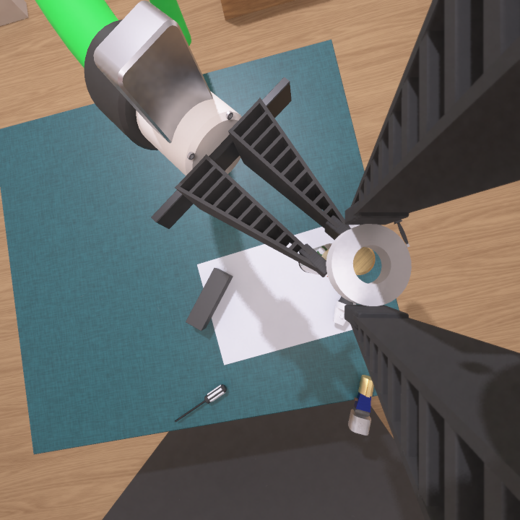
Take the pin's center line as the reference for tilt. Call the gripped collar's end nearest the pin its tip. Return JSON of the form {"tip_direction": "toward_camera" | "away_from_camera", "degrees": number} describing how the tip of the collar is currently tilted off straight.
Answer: {"tip_direction": "toward_camera", "degrees": 6.7}

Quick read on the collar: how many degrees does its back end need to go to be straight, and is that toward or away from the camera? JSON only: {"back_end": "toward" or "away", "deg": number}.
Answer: {"back_end": "toward", "deg": 6.7}

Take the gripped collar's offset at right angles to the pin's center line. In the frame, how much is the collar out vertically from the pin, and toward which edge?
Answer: 3.1 mm, toward the bottom edge

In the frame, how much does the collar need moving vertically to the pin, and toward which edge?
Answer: 3.1 mm, toward the top edge
